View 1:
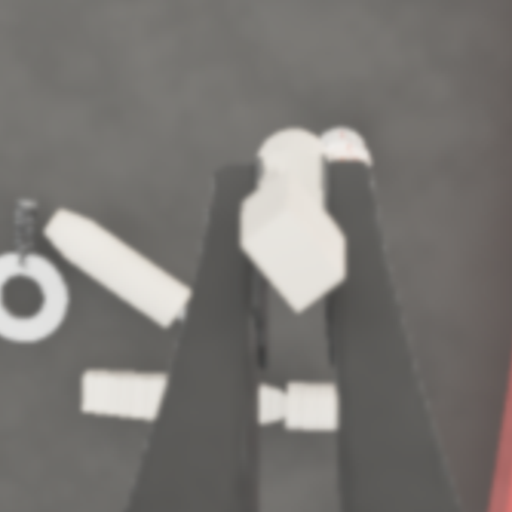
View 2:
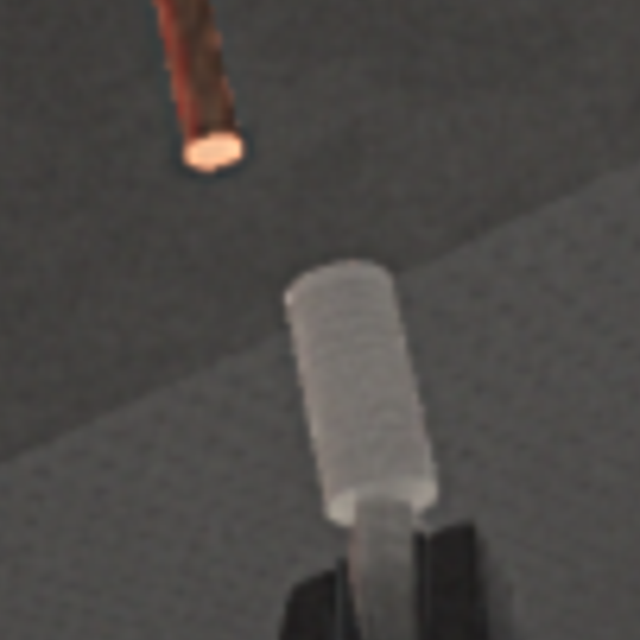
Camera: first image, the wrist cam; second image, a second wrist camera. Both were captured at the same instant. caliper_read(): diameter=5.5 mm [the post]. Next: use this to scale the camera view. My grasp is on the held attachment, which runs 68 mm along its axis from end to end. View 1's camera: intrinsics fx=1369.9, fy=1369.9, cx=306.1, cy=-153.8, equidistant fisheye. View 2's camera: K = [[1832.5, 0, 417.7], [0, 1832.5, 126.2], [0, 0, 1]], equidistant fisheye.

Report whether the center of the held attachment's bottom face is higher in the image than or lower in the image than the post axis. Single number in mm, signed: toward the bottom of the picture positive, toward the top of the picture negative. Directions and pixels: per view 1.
-6
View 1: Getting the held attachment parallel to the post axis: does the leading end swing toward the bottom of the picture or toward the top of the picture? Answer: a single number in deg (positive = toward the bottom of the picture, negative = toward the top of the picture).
3
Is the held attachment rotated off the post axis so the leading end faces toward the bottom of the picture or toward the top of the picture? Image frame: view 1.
Up
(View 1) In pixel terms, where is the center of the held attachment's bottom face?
[293, 166]
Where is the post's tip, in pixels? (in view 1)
[345, 196]
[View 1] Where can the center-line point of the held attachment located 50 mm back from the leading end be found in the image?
[293, 226]
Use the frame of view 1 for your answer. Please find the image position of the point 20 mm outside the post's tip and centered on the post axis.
[347, 211]
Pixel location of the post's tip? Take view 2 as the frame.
[214, 151]
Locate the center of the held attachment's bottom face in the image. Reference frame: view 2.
[337, 288]
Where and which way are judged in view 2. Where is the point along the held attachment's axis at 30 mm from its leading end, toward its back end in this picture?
[398, 576]
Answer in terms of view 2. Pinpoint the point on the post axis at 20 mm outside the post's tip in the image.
[253, 330]
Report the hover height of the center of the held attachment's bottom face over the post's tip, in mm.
16 mm
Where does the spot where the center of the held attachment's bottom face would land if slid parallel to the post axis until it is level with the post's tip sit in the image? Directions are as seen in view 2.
[304, 152]
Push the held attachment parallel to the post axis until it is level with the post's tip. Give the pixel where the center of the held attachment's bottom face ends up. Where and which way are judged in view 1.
[296, 157]
